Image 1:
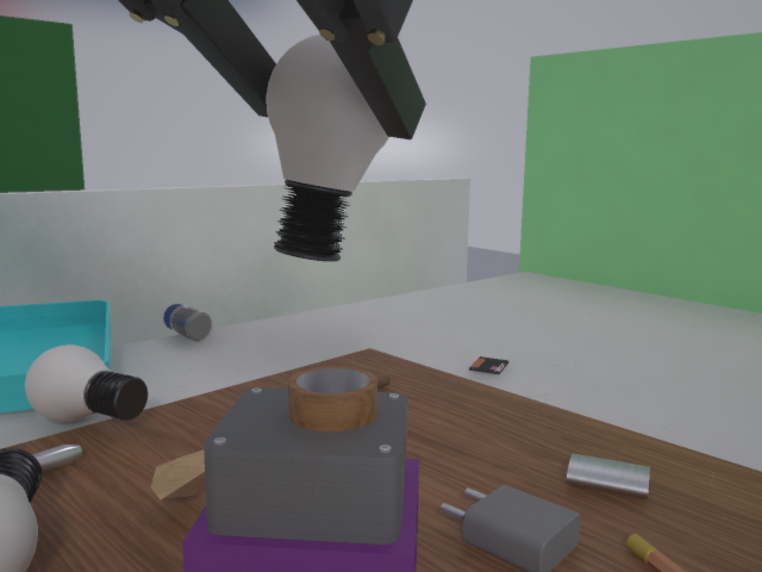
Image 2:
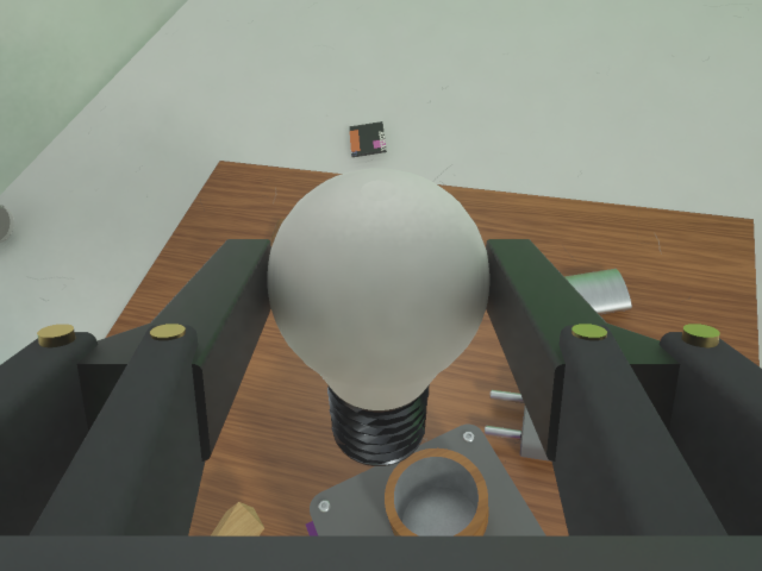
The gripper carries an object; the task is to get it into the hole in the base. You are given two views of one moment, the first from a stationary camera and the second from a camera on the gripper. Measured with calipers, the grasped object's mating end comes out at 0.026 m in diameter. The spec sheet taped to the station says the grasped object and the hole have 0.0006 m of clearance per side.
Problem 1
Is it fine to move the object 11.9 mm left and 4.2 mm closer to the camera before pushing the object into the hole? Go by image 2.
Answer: No. That move goes the wrong way. Swing the object's top 9 deg left and 5 deg closer to the camera, pivoting on its lower end. Shift the object 11.9 mm right and 4.2 mm closer to the camera. Then slide it straight in.
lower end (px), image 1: (307, 254)
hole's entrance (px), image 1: (333, 380)
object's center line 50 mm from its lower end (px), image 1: (330, 118)
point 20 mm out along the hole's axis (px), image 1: (333, 328)
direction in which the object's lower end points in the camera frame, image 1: [-0.18, 0.97, 0.16]
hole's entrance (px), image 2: (435, 496)
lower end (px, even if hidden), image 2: (378, 427)
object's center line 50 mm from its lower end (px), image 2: (378, 297)
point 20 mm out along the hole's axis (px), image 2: (431, 470)
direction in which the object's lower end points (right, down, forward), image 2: [0.00, 0.72, 0.70]
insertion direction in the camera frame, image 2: [0.13, 0.62, 0.77]
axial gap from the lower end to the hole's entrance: 46.0 mm
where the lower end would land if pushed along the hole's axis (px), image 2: (397, 492)
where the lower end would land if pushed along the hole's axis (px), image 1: (308, 373)
